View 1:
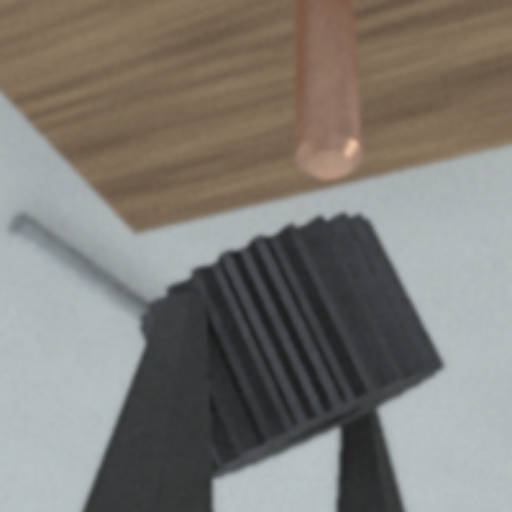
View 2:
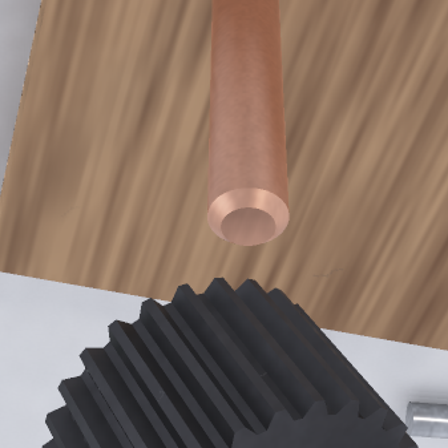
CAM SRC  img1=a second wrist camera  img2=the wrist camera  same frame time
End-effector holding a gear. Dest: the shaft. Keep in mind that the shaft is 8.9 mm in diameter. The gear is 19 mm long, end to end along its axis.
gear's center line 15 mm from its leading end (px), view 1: (310, 392)
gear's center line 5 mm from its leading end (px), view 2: (208, 439)
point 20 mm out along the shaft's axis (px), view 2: (250, 380)
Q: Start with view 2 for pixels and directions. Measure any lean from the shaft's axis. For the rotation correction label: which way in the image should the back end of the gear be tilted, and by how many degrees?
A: Left, 27°
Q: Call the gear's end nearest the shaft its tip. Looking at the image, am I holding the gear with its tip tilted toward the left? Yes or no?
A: Yes
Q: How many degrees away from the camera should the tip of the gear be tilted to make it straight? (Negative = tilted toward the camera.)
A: -13°
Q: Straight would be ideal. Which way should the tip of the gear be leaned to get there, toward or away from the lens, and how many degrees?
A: Toward the lens, 13°
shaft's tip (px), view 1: (329, 165)
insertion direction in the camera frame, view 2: [0.00, -0.64, 0.77]
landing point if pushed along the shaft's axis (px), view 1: (259, 160)
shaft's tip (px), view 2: (248, 227)
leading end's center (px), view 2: (186, 407)
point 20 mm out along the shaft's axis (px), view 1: (334, 295)
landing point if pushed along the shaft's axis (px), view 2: (191, 270)
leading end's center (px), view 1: (257, 278)
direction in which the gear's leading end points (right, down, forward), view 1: [-0.42, -0.87, 0.25]
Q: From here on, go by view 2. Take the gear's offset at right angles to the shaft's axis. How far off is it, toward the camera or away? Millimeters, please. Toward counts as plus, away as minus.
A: -6.9 mm
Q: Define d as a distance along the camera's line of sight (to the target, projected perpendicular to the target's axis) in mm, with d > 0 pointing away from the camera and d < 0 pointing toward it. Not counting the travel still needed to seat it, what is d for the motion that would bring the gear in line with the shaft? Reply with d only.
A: -6.9
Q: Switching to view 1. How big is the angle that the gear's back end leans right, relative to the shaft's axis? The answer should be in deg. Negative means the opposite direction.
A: 24
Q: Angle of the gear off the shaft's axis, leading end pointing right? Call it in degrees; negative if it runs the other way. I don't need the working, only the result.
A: -24
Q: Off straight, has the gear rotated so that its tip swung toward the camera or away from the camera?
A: Toward the camera
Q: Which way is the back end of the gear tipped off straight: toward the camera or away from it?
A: The back end is tipped away from the camera.
